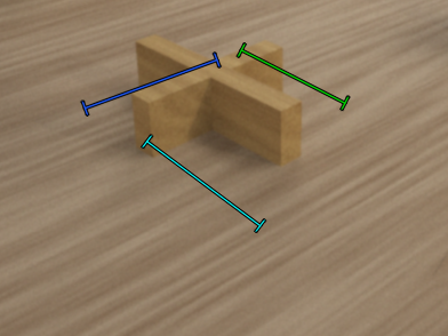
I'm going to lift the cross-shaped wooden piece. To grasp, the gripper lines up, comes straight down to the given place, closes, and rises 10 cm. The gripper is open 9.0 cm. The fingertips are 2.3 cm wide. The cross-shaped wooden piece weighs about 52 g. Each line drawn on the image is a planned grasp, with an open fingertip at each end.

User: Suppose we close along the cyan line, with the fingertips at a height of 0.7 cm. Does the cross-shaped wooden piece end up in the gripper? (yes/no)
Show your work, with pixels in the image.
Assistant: Open fingertips: (147, 141) and (260, 225)
Way in: a finger hits the cross-shaped wooden piece at (148, 88).
Answer: no
